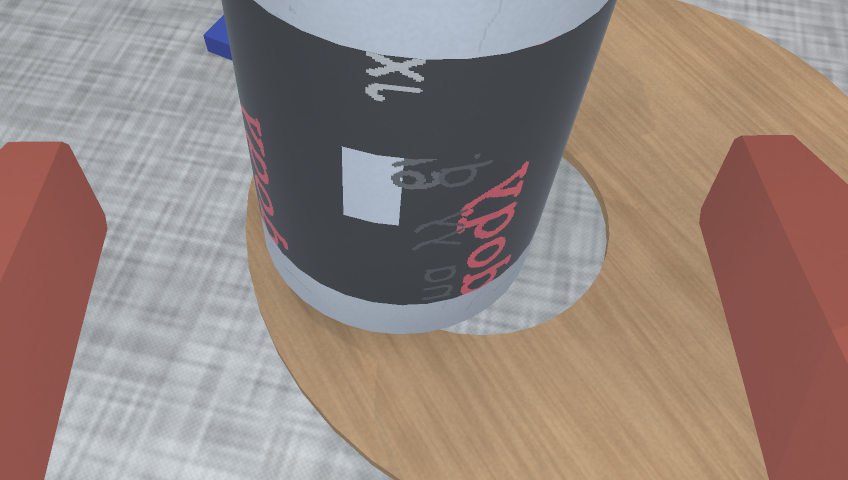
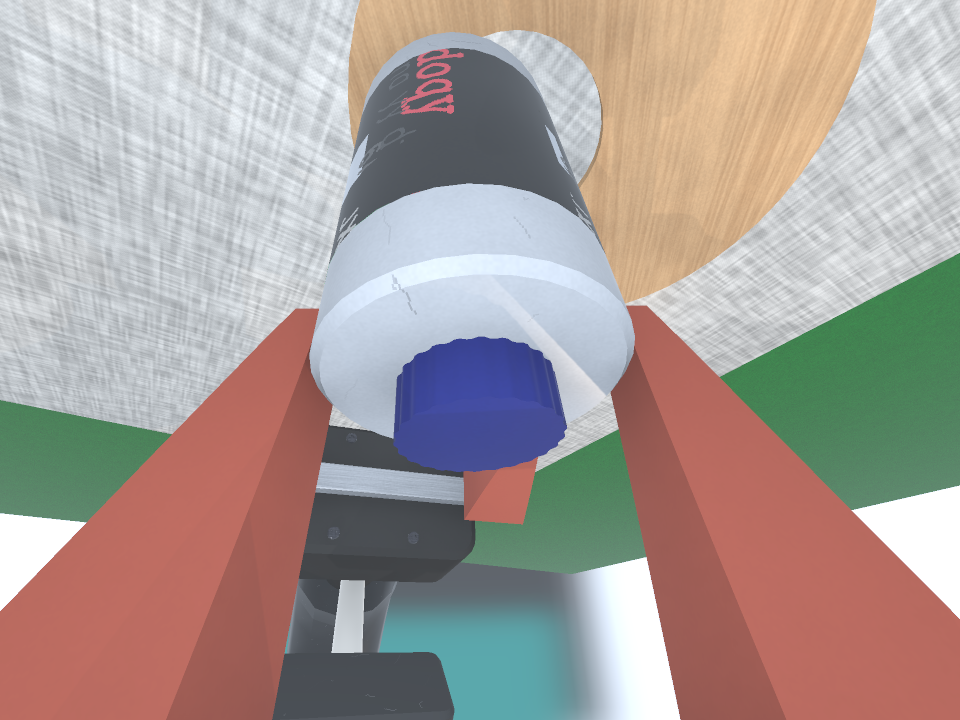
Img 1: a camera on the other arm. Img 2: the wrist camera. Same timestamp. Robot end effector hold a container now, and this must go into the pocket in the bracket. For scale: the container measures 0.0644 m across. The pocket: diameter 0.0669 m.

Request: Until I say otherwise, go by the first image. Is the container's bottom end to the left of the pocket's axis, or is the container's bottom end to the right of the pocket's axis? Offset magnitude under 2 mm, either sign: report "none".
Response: left

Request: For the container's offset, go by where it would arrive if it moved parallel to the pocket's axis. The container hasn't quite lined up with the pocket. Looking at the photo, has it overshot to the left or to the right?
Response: It has overshot to the left.

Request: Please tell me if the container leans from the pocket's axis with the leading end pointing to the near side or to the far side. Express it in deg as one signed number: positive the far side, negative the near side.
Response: 0

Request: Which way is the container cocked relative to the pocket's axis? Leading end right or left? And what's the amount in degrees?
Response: left, 4°

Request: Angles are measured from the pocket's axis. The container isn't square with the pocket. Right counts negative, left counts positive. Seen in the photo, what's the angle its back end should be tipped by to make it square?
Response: 4°

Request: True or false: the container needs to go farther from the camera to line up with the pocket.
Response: True
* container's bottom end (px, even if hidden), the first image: (398, 218)
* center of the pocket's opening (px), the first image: (475, 215)
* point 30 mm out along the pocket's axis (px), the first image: (484, 134)
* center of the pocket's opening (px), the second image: (509, 145)
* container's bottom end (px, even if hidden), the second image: (456, 144)
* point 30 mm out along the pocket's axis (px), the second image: (516, 189)
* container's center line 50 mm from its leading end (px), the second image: (463, 231)
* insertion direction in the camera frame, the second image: [-0.02, -0.79, 0.61]
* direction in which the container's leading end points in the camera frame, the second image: [-0.08, -0.81, 0.58]
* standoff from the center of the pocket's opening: 5 mm
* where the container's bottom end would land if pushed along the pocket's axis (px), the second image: (456, 138)
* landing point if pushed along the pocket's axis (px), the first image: (398, 229)
